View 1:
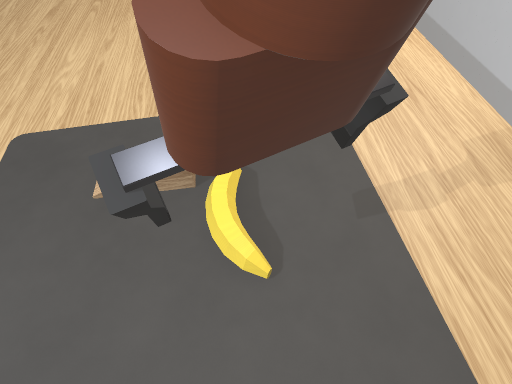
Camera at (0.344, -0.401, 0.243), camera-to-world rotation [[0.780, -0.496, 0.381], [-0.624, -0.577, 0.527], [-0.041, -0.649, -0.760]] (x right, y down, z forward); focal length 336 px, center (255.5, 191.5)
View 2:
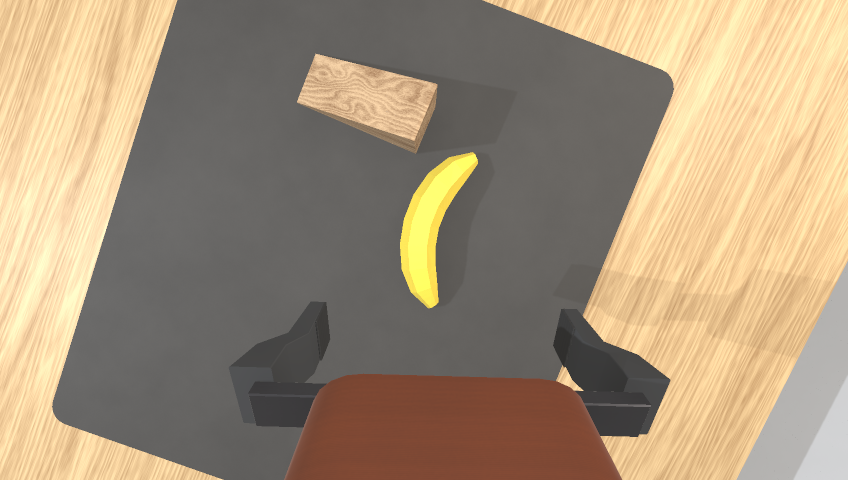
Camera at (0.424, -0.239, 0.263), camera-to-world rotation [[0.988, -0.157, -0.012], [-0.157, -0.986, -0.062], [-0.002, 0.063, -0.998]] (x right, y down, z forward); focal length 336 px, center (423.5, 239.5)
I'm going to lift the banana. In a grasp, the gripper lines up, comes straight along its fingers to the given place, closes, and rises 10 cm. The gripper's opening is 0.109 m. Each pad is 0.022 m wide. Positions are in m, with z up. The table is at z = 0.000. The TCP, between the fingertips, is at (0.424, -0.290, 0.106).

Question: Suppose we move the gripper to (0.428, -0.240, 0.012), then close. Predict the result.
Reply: It's held firmly, and lifts cleanly.
